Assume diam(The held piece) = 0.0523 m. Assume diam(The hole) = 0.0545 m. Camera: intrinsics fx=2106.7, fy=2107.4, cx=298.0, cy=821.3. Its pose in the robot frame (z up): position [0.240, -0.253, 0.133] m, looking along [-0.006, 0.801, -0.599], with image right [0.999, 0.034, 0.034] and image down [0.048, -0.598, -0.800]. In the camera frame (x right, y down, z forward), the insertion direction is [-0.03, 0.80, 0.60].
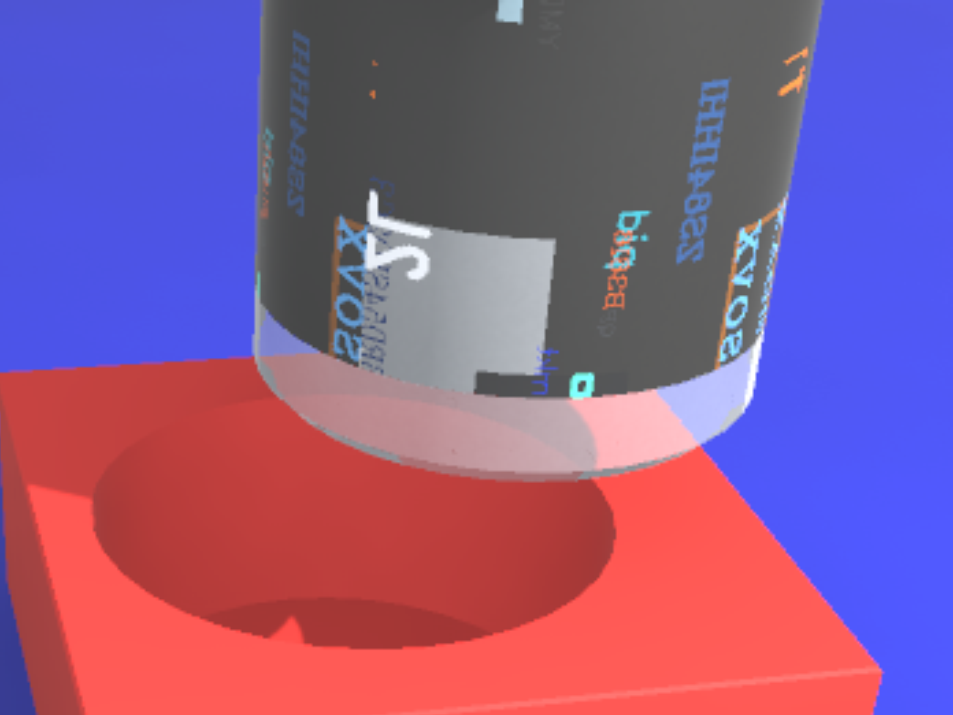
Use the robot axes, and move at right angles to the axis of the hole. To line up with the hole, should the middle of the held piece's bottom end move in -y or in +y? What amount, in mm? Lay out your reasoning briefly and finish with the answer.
Move right ≈ -14.3 mm, along [1.00, -0.05, 0.00]
Move away from the camera ≈ -12.6 mm, along [0.05, 1.00, 0.00]
y: -14.3 × -0.05 + -12.6 × 1.0 = -11.9 mm
=> 11.9 mm -y

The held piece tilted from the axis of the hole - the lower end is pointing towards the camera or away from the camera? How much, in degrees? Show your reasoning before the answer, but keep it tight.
If it were straight, the held piece would be seen about 65° from end-on
It's seen about 65° from end-on
Its upper end leans 65 - 65 = 0°
=> 0°

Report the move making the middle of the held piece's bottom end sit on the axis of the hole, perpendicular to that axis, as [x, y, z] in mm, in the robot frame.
[-14.9, -11.9, 0.0]

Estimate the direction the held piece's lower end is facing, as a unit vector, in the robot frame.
[0.00, 0.00, -1.00]

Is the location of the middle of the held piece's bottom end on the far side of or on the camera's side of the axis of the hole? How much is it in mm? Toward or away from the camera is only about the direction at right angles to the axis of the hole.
12.6 mm to the far side

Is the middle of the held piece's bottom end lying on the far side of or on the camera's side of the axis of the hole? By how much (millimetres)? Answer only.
12.6 mm to the far side

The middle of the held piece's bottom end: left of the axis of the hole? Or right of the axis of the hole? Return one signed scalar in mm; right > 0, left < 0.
14.3

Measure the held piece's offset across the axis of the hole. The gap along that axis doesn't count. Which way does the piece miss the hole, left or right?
right

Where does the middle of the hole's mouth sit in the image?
(353, 509)

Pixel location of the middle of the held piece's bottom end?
(500, 373)

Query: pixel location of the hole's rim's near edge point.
(334, 647)

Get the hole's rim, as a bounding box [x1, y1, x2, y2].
[90, 394, 615, 649]

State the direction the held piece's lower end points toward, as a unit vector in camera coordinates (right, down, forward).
[-0.03, 0.80, 0.60]

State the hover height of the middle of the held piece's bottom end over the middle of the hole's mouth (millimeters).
10.4

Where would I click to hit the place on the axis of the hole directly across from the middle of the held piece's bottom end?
(358, 417)

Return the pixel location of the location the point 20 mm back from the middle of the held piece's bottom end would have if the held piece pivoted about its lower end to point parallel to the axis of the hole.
(519, 187)

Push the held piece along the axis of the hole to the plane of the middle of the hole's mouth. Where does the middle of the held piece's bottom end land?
(492, 463)
